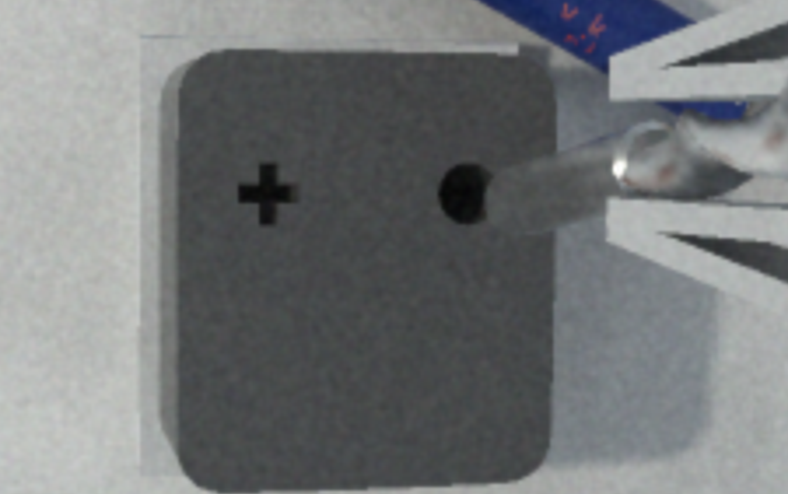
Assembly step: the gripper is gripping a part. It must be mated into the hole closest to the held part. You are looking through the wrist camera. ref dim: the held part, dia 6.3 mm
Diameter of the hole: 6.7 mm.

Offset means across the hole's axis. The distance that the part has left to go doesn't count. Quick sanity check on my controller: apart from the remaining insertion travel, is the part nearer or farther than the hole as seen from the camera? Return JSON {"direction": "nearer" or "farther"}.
{"direction": "nearer"}

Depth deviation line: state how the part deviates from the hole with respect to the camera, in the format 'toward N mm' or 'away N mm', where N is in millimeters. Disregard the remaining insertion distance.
toward 2.7 mm

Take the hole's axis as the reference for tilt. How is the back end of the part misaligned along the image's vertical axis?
Tilted up

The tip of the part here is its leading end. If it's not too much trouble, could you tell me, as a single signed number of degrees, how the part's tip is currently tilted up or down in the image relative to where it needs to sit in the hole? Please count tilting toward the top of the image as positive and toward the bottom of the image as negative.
-7°

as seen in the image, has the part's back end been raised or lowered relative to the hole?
it's been raised.
